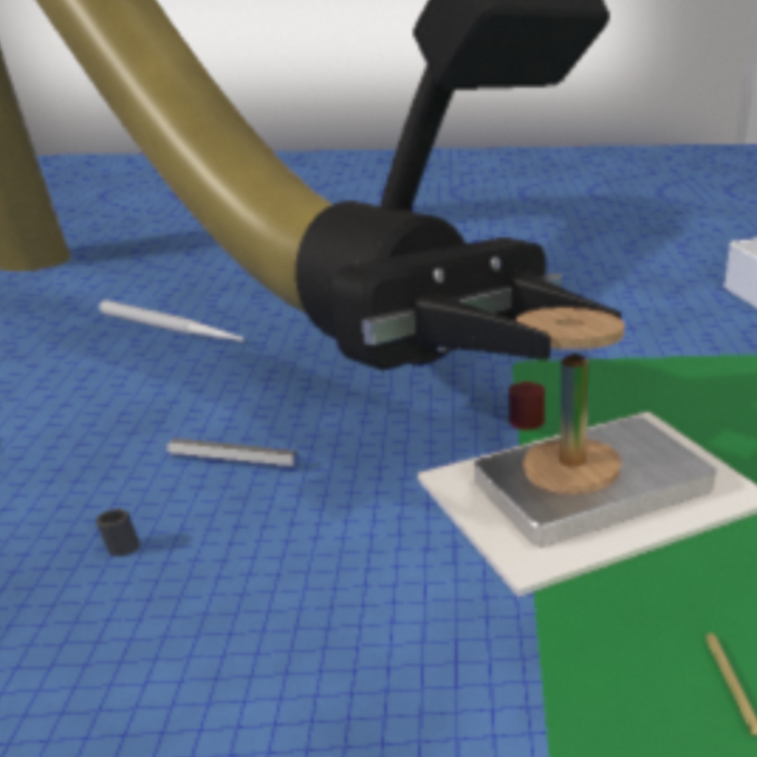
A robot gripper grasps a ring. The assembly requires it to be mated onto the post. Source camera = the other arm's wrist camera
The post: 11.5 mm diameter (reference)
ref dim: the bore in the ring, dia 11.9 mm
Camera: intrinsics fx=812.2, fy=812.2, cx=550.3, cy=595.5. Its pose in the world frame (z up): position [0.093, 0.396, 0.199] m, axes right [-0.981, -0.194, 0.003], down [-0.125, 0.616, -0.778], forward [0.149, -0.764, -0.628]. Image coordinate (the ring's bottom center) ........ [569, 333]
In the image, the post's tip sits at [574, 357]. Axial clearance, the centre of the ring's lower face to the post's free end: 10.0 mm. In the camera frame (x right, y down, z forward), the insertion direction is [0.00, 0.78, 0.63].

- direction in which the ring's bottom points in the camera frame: [-0.03, 0.83, 0.56]
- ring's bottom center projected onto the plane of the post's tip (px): [569, 357]

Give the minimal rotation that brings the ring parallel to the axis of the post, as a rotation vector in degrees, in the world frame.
[-5, 0, 0]

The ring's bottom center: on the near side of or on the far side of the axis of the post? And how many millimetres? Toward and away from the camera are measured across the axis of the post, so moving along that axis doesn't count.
Unclear from this view: probably between 4.0 mm to the near side and 8.0 mm to the far side. A closer look or another angle would help.

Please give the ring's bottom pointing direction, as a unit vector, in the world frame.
[0.01, 0.09, -1.00]

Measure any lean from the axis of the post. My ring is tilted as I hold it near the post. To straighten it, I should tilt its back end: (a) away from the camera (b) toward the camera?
b

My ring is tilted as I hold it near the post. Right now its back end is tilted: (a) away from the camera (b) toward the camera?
a

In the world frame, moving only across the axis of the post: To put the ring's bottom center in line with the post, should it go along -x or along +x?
-x

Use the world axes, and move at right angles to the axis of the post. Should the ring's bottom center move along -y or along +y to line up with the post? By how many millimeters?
Can't tell exactly from this view: probably between 9.0 mm -y and 3.0 mm +y. I'd look again from closer, or from another side.
